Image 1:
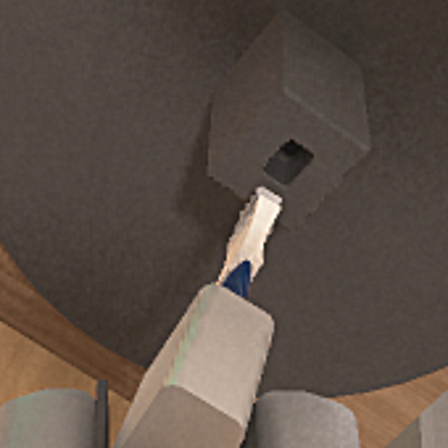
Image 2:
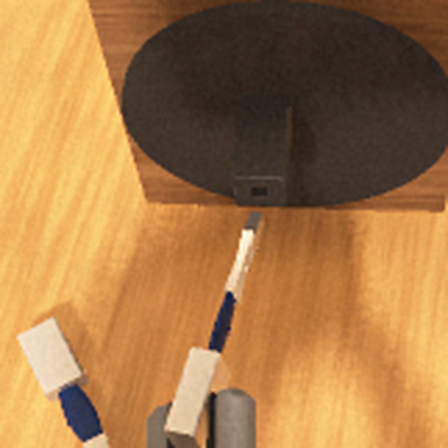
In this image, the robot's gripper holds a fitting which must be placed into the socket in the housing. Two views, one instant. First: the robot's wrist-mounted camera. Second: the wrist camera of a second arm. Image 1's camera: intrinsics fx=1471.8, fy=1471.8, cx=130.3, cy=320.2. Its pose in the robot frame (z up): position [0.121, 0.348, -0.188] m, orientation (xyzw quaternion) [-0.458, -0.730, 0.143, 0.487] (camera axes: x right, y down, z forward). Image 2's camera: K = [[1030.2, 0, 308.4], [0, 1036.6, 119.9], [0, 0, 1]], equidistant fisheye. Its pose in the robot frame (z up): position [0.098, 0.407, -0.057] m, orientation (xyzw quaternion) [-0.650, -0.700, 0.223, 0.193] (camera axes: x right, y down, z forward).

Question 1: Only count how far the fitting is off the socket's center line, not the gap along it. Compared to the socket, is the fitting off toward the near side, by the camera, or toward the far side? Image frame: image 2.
Toward the far side, 3.7 mm.

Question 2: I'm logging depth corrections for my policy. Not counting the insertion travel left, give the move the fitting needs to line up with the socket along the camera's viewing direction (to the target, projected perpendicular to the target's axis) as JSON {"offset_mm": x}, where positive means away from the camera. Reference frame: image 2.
{"offset_mm": -3.7}

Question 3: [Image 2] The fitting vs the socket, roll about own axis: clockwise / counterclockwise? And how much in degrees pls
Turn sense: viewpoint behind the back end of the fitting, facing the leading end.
counterclockwise, 7°

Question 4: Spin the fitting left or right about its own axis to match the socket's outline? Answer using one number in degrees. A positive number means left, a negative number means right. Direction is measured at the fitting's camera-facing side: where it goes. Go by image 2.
-7

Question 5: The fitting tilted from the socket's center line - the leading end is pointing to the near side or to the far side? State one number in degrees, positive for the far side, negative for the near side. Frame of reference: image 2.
+2

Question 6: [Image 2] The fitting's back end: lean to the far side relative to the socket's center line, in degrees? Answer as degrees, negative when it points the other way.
-2

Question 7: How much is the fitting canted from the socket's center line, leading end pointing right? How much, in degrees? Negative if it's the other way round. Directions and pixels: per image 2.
+11

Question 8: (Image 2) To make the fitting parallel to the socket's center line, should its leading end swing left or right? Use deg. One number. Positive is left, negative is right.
+11

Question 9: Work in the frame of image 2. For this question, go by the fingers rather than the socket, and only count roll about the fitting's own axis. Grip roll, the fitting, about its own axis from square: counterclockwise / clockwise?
clockwise

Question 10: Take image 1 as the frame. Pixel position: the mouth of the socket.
(288,164)

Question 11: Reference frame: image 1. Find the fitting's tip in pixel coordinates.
(261,207)

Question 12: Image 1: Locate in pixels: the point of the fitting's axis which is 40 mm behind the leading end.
(192,396)

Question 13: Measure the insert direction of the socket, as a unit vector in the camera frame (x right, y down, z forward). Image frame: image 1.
[0.08, -0.55, 0.83]

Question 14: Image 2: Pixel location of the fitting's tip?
(257,217)

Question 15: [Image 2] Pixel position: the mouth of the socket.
(259,193)

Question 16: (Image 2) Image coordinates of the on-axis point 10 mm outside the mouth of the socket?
(255,237)

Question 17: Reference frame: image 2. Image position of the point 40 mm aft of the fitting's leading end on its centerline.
(200,394)

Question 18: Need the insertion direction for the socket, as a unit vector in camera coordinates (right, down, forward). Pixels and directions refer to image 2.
[0.05, -0.83, 0.56]

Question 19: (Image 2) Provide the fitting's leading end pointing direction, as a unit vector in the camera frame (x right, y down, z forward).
[0.24, -0.77, 0.59]

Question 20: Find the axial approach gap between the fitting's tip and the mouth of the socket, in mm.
3.5 mm

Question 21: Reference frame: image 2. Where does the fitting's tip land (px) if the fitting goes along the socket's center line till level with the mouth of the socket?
(258,202)

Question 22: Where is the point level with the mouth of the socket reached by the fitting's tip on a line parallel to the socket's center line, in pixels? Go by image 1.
(261,190)
